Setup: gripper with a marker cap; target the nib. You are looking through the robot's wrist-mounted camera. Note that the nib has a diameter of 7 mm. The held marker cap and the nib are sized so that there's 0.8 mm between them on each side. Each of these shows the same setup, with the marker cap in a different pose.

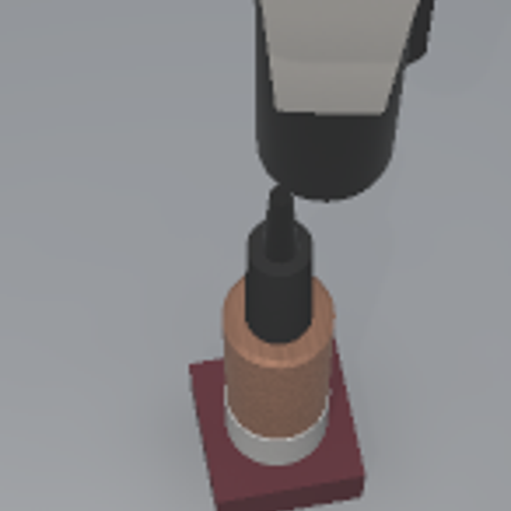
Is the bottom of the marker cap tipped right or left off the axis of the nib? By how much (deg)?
0°

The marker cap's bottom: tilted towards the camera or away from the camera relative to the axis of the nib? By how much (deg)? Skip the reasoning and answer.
Away, 2°

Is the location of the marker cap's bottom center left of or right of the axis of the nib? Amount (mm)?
Right, 3.6 mm

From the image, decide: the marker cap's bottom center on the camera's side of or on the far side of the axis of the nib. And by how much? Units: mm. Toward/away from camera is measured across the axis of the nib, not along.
Camera's side, 0.1 mm
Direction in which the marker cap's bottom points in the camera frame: [0.00, 0.23, 0.97]
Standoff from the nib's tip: 9.6 mm

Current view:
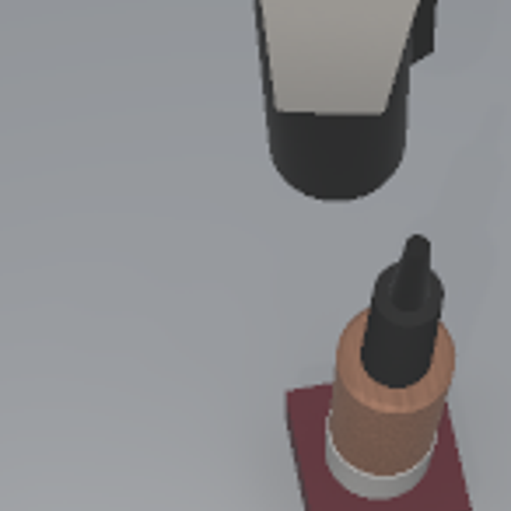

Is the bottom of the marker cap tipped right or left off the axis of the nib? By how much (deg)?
Right, 3°

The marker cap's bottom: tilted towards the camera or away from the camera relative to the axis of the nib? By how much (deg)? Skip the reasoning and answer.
0°

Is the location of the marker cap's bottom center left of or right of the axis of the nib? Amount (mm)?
Left, 7.9 mm

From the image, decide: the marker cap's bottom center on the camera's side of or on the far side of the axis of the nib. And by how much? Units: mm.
Far side, 7.7 mm
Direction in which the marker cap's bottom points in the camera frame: [0.05, 0.23, 0.97]
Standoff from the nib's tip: 1.9 mm

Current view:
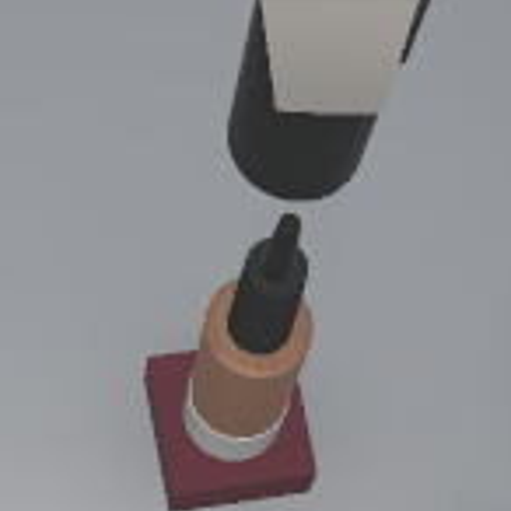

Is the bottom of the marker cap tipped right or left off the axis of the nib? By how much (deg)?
Left, 1°

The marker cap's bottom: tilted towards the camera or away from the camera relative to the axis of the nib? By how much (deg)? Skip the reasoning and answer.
0°

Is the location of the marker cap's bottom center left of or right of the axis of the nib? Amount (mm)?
Left, 1.6 mm

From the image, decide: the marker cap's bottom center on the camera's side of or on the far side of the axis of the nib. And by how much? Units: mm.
Camera's side, 0.5 mm
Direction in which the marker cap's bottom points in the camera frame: [-0.13, 0.23, 0.96]
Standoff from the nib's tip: 15.8 mm

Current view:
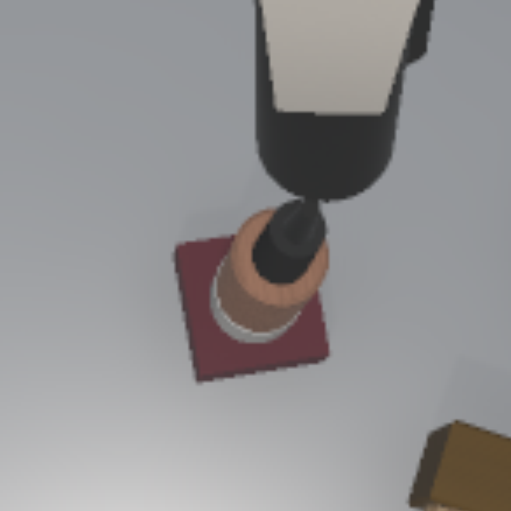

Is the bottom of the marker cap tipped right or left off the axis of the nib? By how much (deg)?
Right, 7°

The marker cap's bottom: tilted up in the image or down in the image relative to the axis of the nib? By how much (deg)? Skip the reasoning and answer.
Down, 13°

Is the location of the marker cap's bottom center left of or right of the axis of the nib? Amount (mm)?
Left, 3.8 mm

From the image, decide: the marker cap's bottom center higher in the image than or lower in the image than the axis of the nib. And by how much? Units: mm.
Lower, 2.4 mm
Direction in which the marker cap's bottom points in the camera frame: [0.00, 0.23, 0.97]
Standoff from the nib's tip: 34.8 mm

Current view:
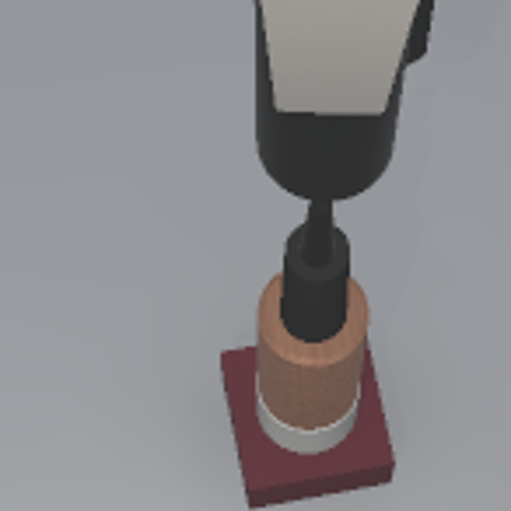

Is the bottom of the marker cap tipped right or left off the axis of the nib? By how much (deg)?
0°

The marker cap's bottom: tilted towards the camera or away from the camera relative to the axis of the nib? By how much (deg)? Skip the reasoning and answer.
0°

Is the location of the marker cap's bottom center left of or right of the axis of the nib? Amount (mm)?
0.0 mm

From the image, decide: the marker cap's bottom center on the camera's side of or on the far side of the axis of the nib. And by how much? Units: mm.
0.0 mm
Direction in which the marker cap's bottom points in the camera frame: [0.00, 0.23, 0.97]
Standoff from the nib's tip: 11.8 mm

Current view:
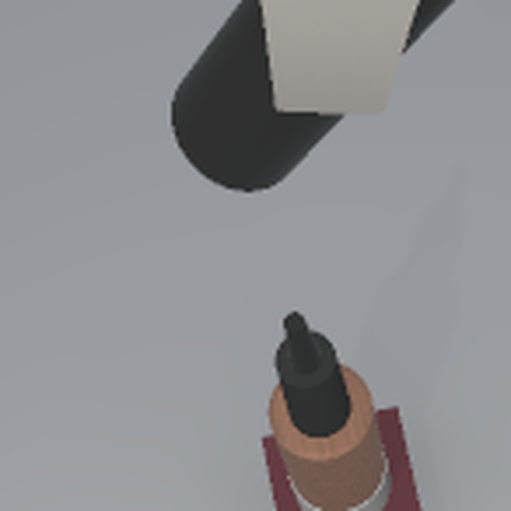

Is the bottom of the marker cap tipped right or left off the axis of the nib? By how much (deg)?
Left, 29°

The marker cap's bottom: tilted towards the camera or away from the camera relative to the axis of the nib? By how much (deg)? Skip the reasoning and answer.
Away, 10°

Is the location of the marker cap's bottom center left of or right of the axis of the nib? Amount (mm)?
Left, 0.1 mm

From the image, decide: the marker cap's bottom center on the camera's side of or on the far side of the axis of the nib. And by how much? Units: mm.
Far side, 6.3 mm
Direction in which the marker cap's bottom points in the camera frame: [-0.39, 0.20, 0.90]
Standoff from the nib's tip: 27.1 mm

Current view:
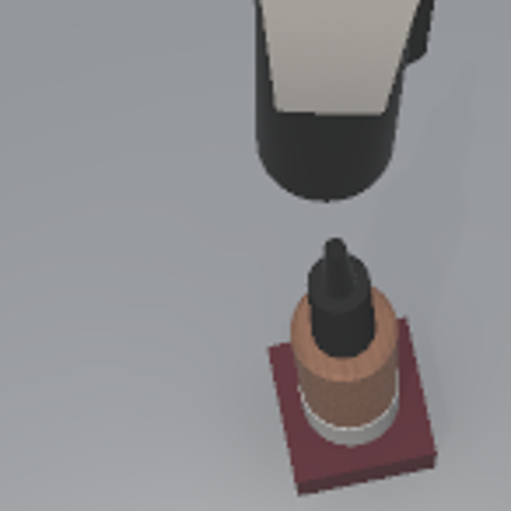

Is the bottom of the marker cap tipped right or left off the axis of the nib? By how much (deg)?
Left, 5°

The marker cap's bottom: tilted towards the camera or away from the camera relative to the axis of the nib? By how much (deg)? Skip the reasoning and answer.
Towards, 4°

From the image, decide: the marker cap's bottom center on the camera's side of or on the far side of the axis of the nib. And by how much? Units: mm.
Far side, 2.5 mm
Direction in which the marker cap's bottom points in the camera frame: [0.00, 0.23, 0.97]
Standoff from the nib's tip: 18.9 mm

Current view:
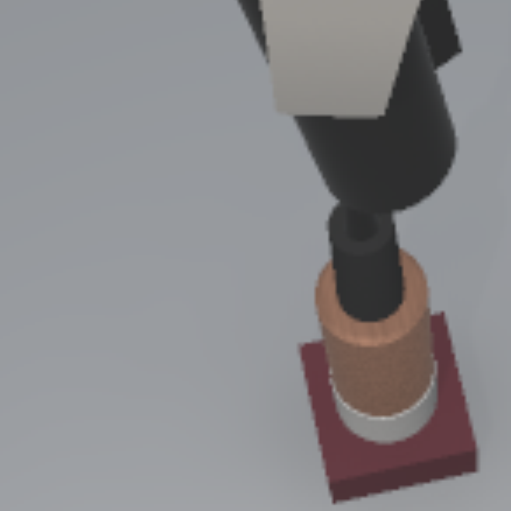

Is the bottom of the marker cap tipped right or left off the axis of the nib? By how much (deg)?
Right, 9°

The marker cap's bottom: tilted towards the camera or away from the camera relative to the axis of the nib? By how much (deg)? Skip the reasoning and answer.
Towards, 3°

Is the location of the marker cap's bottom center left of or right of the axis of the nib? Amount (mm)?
Right, 3.2 mm

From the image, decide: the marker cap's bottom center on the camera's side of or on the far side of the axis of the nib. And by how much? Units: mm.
Camera's side, 3.9 mm
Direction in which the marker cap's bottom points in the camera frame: [0.27, 0.28, 0.92]
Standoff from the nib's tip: 9.4 mm
